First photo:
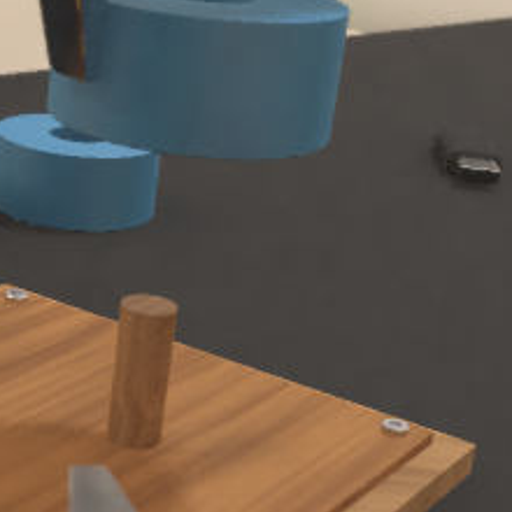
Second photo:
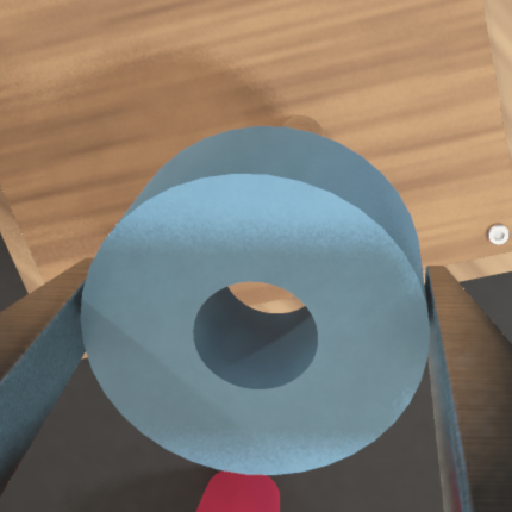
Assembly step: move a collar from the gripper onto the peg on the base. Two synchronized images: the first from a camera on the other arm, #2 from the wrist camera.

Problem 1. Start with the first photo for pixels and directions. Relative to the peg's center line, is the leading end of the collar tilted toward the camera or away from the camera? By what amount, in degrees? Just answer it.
0°

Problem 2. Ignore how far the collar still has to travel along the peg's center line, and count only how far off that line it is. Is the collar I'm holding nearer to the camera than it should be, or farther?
It's nearer than it should be.

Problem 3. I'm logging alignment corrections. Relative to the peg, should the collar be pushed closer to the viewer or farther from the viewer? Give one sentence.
It should be pushed farther from the viewer.

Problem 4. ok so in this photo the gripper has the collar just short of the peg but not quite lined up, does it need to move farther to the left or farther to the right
farther to the left

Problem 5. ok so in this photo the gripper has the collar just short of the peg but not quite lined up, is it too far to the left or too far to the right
too far to the right

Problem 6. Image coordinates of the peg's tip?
x=149, y=304

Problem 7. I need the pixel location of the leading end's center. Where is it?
x=188, y=121

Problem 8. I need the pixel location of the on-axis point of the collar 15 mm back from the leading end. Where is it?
x=199, y=25

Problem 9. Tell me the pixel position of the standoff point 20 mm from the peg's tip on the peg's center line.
x=163, y=189

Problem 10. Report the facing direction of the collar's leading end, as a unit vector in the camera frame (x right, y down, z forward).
[-0.09, 0.92, 0.39]

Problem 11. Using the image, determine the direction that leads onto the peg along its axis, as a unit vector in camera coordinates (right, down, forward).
[-0.10, 0.92, 0.39]

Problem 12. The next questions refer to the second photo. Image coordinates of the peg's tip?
x=290, y=175

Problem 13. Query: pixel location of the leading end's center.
x=274, y=267

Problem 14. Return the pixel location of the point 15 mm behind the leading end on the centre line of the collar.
x=260, y=317

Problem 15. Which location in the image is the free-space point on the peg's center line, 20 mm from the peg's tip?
x=279, y=217

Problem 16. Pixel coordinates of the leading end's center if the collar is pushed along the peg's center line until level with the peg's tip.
x=293, y=191

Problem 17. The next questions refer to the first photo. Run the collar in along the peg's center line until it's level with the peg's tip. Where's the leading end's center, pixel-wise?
x=164, y=310

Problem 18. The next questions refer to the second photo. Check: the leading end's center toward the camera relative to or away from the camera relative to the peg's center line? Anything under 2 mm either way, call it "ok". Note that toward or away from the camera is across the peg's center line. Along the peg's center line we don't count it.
away

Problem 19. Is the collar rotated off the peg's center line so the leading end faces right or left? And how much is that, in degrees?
0°

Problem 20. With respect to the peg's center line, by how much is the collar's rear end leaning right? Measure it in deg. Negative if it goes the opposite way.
0
